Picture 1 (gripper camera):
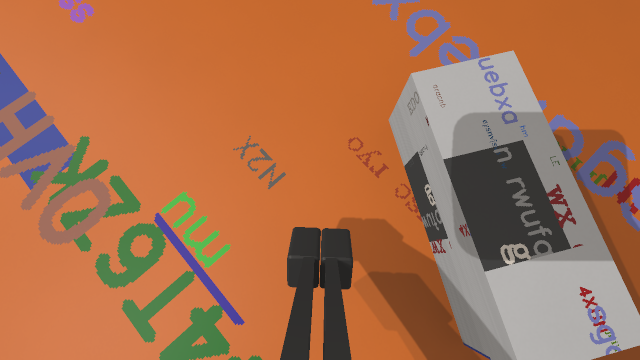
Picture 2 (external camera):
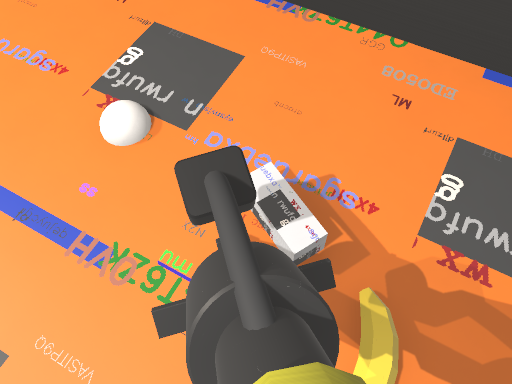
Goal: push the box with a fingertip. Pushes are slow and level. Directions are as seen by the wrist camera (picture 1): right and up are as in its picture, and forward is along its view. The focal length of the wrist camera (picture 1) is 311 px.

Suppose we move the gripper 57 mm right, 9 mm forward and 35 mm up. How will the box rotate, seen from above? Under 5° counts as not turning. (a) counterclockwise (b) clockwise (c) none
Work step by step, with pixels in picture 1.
The push goes from [320, 241] to [493, 131].
In picture 1, it goes mostly right.
The center of mass is at [487, 203]. Projected to the push's height, it's at [497, 199].
The push's line passes above the center of mass.
Pushing right, above the center of mass, turns it clockwise.
Answer: b
